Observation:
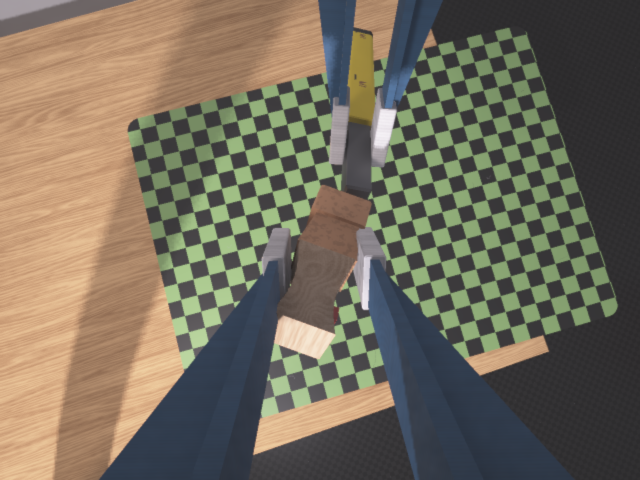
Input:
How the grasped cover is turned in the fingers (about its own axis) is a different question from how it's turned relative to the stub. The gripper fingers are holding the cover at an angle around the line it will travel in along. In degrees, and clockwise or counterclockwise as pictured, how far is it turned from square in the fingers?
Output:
12 degrees, clockwise

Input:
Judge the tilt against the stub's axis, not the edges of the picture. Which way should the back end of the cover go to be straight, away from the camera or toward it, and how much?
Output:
Away from the camera, 4 degrees.

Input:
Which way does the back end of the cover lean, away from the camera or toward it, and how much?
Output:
Toward the camera, 4 degrees.

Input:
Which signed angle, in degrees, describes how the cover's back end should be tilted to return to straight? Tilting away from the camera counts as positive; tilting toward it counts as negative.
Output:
+4°

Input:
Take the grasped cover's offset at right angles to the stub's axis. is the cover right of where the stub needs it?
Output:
no

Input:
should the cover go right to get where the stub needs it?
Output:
yes

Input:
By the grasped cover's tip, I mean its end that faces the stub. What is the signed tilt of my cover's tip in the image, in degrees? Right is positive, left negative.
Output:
12°

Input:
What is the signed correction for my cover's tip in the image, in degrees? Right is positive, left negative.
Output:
-12°

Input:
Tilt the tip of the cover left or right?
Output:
Left
